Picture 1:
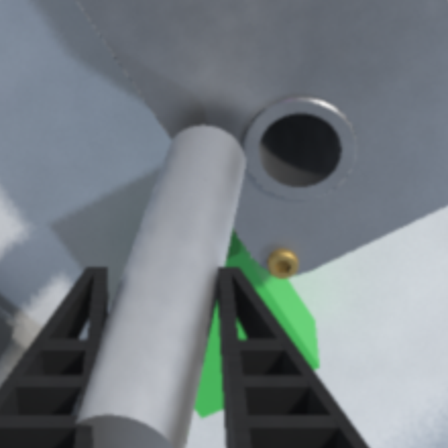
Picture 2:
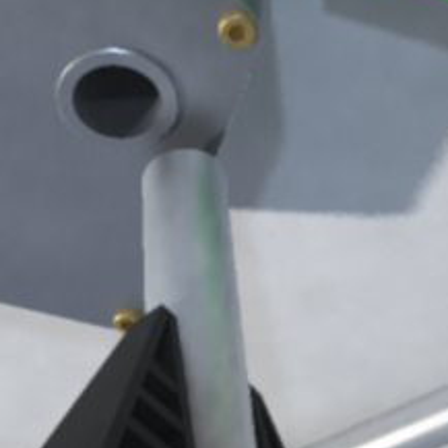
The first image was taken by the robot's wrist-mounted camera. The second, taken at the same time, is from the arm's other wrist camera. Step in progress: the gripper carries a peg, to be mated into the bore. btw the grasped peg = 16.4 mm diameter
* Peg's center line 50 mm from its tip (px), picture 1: [162, 313]
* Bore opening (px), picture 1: [299, 150]
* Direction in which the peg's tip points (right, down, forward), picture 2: [-0.06, -0.67, 0.74]
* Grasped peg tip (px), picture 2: [184, 180]
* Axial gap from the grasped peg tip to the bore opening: 5.3 mm
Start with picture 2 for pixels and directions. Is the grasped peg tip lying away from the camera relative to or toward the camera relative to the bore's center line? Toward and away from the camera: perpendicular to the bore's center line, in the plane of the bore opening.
Away
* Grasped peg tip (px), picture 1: [205, 160]
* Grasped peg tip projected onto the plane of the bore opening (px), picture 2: [185, 163]
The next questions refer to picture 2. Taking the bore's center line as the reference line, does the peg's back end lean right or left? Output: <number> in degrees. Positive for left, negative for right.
-6
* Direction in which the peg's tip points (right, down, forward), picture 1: [0.18, -0.44, 0.88]
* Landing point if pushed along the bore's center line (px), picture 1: [207, 149]
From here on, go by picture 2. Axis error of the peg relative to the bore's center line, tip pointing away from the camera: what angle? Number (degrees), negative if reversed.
-1
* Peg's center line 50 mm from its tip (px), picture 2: [198, 392]
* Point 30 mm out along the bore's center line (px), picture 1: [307, 223]
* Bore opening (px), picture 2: [117, 102]
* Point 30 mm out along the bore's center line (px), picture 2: [96, 207]
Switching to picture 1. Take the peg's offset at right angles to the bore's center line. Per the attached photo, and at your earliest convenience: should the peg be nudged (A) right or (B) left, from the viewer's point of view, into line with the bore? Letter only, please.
A
